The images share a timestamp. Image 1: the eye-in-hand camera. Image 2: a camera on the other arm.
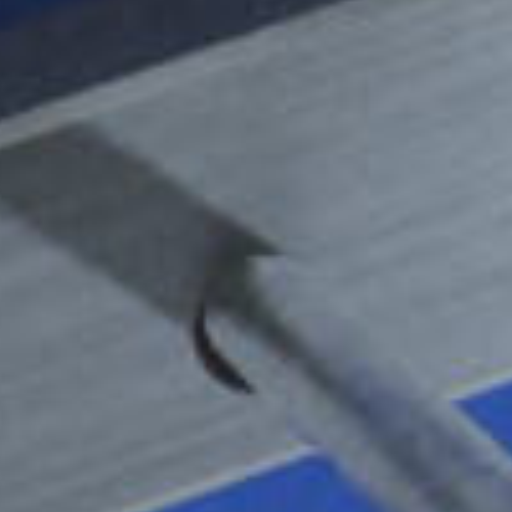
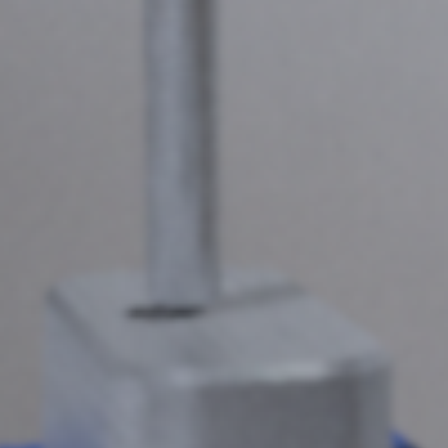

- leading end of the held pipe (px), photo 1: [262, 312]
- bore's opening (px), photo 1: [259, 331]
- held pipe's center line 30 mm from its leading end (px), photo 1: [408, 452]
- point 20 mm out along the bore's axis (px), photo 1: [297, 427]
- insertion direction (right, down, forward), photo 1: [-0.25, -0.35, 0.90]
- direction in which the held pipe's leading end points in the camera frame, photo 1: [-0.42, -0.33, 0.85]
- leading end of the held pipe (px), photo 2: [183, 293]
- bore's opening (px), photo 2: [165, 312]
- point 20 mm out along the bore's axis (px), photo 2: [167, 136]
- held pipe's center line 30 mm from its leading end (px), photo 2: [182, 38]
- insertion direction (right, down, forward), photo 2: [-0.02, 1.00, 0.03]
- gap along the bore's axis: 2 mm
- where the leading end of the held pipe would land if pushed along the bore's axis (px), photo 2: [183, 312]
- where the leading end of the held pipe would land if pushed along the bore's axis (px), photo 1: [258, 302]
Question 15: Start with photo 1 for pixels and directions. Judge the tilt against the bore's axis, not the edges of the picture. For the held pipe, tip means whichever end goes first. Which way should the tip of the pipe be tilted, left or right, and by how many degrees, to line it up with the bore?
Right, 9.8 degrees
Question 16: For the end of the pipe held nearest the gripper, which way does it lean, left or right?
right
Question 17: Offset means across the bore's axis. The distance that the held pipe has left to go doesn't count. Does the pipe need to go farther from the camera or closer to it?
Farther from the camera, by 2 mm.
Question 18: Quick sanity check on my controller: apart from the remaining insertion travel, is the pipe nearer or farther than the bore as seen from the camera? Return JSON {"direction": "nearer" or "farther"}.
{"direction": "nearer"}
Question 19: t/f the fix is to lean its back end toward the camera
true
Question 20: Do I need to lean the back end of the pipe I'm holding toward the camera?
Yes.
